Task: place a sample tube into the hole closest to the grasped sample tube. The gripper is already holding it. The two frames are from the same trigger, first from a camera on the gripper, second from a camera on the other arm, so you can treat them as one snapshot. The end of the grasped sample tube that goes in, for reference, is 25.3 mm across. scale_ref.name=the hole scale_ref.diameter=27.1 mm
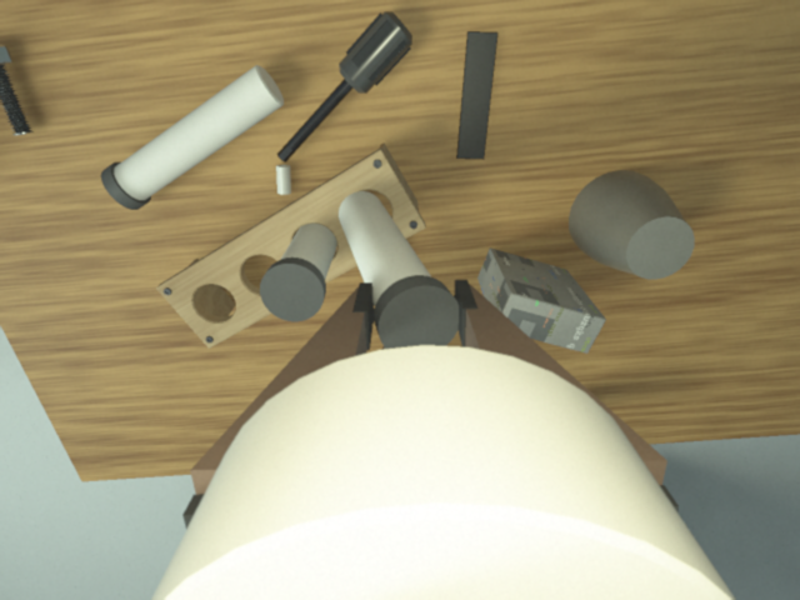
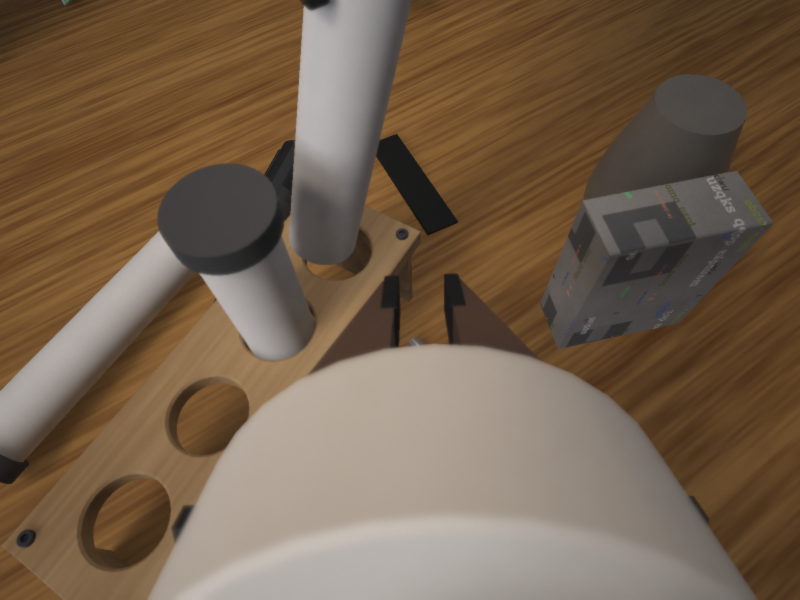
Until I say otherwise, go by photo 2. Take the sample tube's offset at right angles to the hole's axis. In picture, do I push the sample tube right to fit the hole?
Yes

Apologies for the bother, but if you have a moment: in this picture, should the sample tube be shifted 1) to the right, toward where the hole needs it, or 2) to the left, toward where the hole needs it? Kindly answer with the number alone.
1

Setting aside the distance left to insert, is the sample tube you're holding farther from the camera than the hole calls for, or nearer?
Farther

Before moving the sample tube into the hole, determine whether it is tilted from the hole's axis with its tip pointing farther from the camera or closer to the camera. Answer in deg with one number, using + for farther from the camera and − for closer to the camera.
0.0

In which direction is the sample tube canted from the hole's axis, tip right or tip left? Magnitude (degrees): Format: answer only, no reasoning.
Left, 14.5°

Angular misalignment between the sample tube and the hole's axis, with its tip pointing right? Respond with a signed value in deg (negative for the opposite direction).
-14.5
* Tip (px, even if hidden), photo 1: (360, 212)
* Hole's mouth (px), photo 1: (369, 213)
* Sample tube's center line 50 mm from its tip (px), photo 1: (379, 247)
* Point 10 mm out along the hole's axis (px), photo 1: (368, 218)
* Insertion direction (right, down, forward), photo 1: [0.01, -0.44, 0.90]
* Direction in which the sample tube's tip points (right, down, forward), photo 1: [-0.23, -0.48, 0.85]
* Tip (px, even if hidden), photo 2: (322, 240)
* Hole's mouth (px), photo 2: (337, 249)
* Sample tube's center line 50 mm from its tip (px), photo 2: (337, 137)
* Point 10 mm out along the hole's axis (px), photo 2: (333, 234)
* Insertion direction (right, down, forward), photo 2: [0.03, 0.49, 0.87]
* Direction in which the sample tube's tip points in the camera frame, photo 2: [-0.21, 0.53, 0.82]
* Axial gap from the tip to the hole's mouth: 6.7 mm
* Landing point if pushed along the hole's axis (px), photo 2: (325, 249)
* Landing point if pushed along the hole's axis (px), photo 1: (361, 209)
